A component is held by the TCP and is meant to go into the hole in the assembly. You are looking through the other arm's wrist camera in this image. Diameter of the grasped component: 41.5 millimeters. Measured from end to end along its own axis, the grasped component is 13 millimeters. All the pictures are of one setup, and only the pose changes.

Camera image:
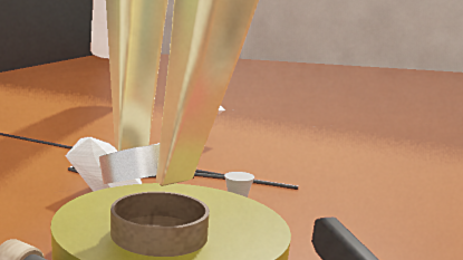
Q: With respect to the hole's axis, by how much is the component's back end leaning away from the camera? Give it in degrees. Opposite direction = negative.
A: 19

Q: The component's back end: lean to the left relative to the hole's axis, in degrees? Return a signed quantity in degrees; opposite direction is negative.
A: 11

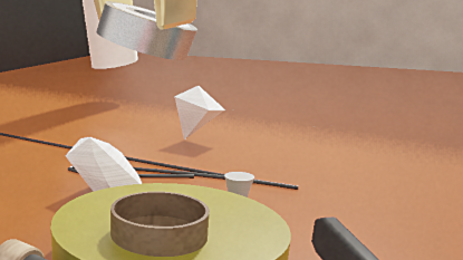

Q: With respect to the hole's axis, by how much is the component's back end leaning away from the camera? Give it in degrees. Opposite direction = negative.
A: -2

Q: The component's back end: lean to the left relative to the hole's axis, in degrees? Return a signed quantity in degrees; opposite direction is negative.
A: -18

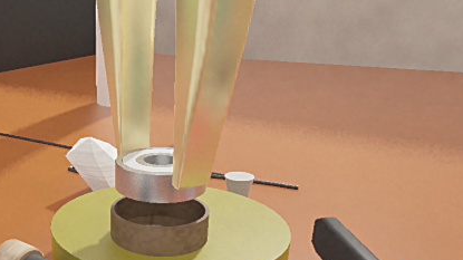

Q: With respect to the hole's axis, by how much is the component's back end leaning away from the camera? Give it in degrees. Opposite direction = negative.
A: 0

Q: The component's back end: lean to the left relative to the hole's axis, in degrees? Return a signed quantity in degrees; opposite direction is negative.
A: 0

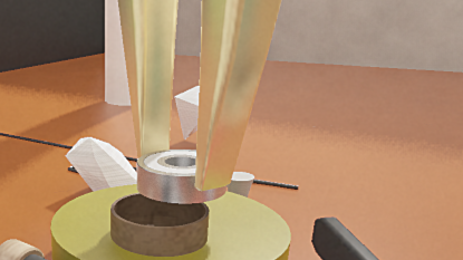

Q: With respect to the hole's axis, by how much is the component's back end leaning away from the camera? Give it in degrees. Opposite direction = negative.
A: 0

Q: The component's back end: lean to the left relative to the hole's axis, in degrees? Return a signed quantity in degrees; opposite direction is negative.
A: 0

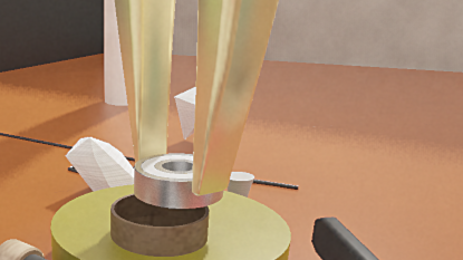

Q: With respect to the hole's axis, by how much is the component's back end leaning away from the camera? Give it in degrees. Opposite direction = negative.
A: 0

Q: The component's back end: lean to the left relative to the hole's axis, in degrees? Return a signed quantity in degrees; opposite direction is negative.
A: 0

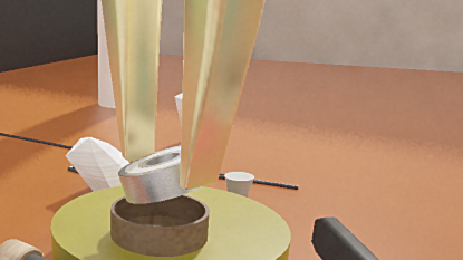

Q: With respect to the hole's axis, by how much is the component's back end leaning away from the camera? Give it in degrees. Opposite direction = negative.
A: 5

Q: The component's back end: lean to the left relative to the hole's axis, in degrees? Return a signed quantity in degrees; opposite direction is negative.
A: 18

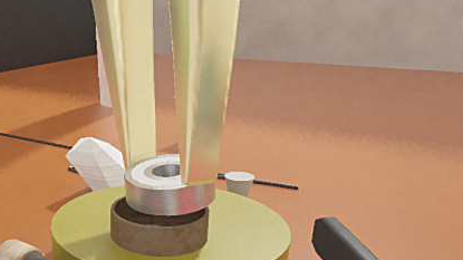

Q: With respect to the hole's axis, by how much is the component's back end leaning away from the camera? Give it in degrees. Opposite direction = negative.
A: -4

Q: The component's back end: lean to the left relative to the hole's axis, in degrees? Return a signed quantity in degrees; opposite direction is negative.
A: 5

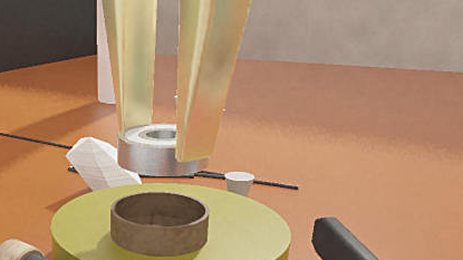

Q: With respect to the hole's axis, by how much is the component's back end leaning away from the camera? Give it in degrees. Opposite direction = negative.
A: 0

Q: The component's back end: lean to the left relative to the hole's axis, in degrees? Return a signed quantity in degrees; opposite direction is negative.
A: 0
